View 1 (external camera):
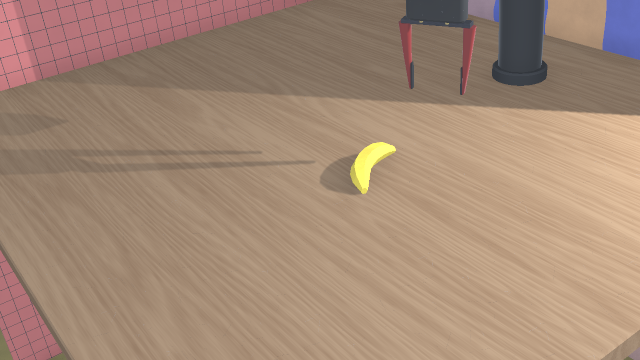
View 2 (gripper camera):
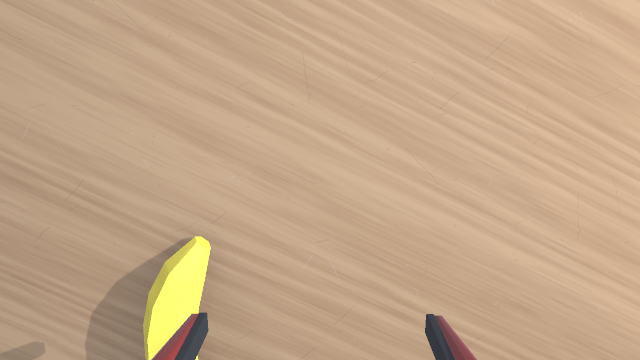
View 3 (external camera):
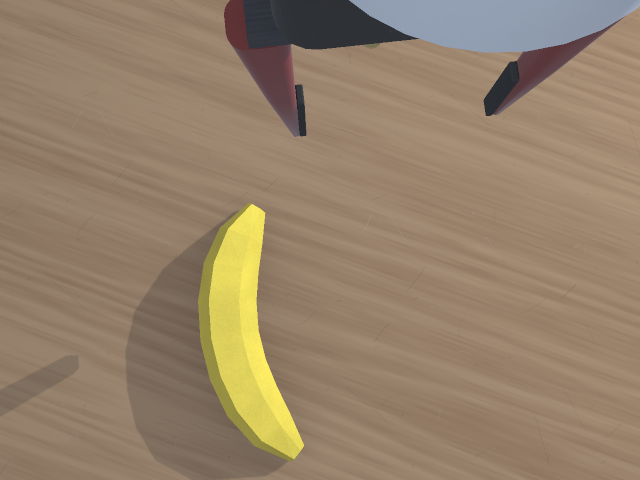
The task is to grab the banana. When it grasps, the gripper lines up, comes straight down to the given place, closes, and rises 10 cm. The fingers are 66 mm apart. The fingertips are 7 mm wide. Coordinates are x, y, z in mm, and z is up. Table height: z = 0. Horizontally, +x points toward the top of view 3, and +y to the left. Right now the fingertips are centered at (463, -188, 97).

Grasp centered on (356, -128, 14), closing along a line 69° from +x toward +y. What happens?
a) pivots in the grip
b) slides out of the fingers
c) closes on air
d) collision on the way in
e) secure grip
b
